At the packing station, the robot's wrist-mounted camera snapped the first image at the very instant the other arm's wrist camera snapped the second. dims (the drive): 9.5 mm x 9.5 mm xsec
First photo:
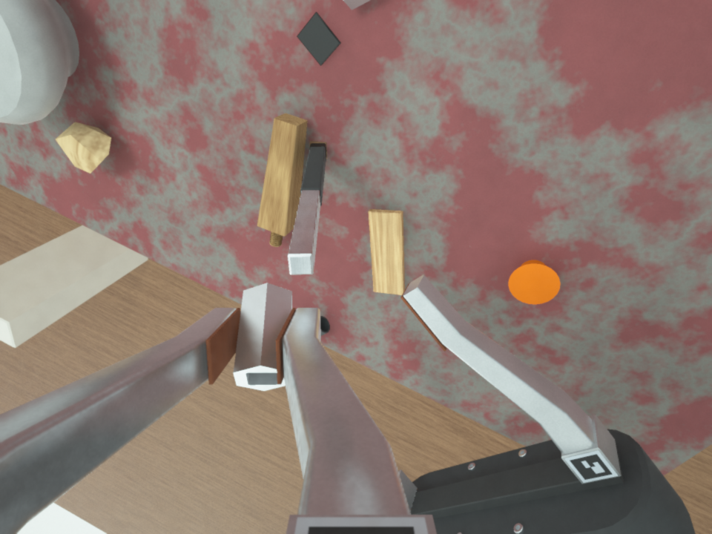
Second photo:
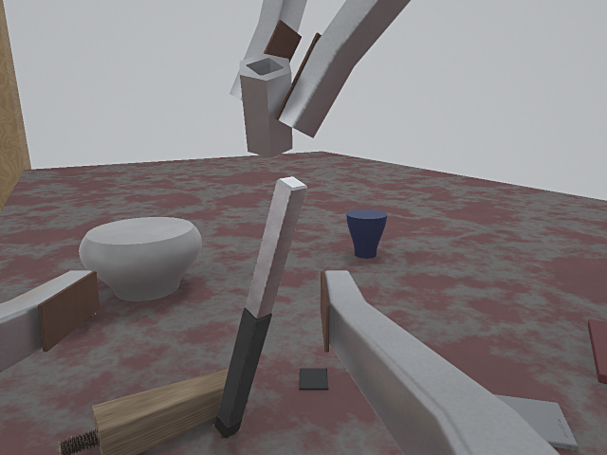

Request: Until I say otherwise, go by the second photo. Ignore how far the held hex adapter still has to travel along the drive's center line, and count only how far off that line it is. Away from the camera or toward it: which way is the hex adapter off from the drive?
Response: away
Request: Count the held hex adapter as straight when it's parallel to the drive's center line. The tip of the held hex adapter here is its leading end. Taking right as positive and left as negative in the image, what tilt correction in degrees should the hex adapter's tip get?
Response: -12.8°
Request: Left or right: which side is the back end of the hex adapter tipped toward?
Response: Left
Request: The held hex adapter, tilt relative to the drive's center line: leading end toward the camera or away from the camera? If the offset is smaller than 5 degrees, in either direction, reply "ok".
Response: away
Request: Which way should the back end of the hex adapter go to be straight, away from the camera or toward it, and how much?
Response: Away from the camera, 16.9 degrees.
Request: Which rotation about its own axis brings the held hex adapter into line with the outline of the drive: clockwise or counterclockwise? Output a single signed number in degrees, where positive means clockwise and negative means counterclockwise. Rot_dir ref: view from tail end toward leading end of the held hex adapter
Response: -6.2
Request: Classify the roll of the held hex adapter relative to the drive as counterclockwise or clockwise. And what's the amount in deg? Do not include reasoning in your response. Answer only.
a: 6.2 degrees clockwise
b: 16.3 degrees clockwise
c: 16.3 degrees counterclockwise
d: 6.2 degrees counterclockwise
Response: a
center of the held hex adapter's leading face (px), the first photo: (268, 297)
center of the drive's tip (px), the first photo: (300, 265)
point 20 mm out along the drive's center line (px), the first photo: (296, 294)
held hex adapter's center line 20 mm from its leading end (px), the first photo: (264, 346)
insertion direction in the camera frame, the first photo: [-0.03, -0.52, 0.86]
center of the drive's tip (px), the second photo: (292, 181)
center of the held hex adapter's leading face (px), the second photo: (269, 143)
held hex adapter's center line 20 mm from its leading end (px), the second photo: (266, 97)
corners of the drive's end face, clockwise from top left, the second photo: (279, 178), (293, 176), (306, 185), (292, 187)
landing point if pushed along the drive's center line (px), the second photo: (263, 171)
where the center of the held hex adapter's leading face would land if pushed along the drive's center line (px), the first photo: (273, 280)
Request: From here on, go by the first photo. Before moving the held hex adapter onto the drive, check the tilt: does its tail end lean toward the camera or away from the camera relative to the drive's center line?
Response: away
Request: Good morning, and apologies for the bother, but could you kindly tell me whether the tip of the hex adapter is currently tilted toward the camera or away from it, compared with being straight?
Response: Toward
